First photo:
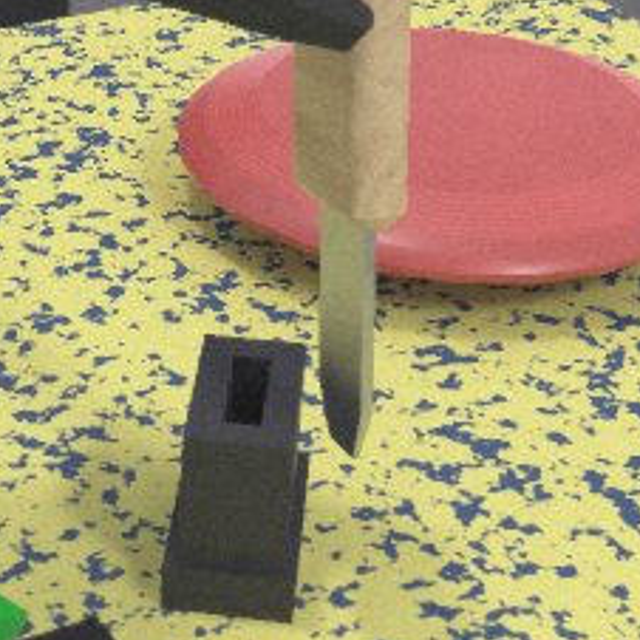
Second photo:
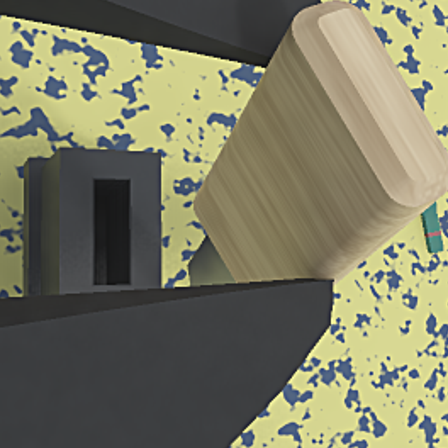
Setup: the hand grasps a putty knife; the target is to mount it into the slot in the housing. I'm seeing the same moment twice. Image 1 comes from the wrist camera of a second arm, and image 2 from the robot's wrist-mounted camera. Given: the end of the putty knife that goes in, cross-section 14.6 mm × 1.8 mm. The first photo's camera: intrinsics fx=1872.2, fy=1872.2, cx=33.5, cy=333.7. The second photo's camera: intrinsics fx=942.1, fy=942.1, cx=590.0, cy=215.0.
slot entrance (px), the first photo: (247, 388)
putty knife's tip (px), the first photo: (344, 447)
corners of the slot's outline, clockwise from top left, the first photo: (234, 354), (270, 358), (260, 425), (222, 421)
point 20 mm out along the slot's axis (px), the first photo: (255, 273)
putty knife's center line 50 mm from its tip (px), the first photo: (349, 102)
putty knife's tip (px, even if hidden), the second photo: (204, 309)
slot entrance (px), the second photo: (112, 231)
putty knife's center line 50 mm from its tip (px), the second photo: (272, 227)
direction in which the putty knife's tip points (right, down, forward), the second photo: [-0.51, 0.31, 0.80]
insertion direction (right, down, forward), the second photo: [-0.60, 0.12, 0.79]
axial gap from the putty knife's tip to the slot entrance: 1 mm
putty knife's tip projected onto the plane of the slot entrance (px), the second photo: (203, 309)
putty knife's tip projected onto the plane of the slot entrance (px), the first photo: (343, 453)
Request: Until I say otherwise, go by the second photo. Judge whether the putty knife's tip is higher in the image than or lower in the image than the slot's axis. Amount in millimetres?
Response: lower, 13 mm
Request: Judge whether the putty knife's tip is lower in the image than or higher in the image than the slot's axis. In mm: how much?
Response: lower, 13 mm
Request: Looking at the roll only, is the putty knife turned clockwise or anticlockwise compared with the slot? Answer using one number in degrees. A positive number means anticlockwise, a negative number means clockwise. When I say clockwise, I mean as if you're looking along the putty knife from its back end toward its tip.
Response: 26
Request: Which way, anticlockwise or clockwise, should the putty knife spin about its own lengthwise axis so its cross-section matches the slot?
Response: clockwise
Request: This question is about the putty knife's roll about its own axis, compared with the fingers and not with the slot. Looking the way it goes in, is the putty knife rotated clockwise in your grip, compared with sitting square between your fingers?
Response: No
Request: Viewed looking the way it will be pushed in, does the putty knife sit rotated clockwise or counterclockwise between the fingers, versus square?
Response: counterclockwise
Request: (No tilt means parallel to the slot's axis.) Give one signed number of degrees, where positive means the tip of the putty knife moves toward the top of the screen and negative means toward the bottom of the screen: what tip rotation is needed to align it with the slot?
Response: 10
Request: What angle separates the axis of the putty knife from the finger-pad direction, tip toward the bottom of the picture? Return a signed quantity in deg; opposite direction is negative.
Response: 19
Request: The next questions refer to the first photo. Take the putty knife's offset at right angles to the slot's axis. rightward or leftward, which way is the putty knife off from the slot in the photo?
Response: rightward
